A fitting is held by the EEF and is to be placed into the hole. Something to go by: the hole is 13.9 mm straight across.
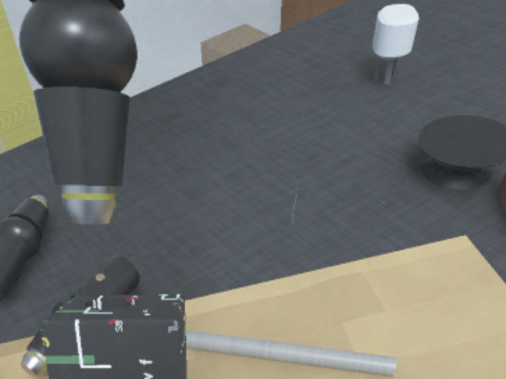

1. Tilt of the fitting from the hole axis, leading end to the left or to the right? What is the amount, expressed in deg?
left, 2.4°

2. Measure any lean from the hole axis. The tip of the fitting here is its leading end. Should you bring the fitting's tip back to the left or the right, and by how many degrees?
The right, 2.4°
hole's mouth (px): (110, 303)
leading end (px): (90, 222)
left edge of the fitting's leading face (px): (72, 222)
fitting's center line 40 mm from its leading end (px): (77, 20)
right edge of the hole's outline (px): (136, 301)
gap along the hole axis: 20 mm
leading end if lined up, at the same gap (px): (103, 221)
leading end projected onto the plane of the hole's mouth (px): (99, 305)
